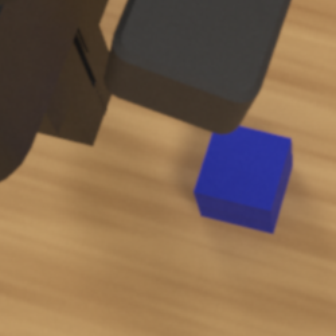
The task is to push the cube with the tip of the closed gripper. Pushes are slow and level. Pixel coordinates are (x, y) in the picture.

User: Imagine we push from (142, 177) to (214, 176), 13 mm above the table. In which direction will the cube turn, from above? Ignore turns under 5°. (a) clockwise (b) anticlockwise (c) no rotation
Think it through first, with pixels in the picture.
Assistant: In the picture, it goes mostly right.
The center of mass is at (245, 178).
The push's line passes through the center of mass.
Pushing right, through the center of mass, slides it with almost no turn.
Answer: c
